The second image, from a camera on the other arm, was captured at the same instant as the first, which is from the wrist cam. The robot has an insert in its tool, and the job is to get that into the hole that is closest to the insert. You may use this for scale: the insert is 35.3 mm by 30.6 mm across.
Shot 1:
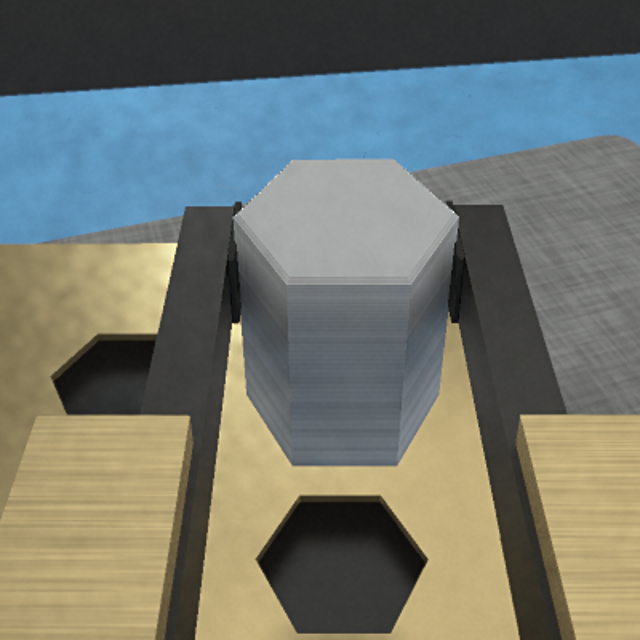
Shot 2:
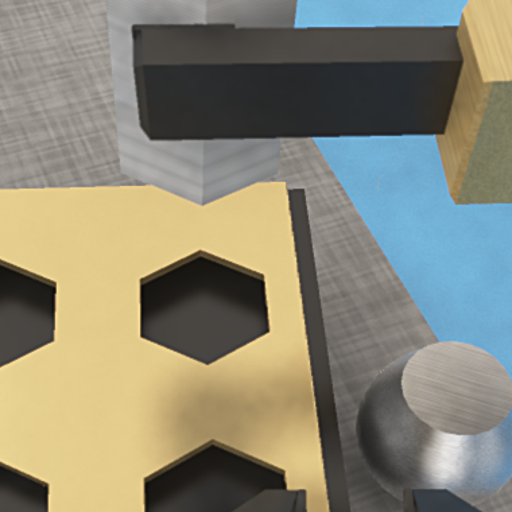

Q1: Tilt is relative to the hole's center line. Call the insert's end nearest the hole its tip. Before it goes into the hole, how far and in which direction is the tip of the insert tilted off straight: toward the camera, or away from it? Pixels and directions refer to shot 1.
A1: 3° away from the camera
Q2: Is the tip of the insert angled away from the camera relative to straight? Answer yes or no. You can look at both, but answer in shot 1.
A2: yes
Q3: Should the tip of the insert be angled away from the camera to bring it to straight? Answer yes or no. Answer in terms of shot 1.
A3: no
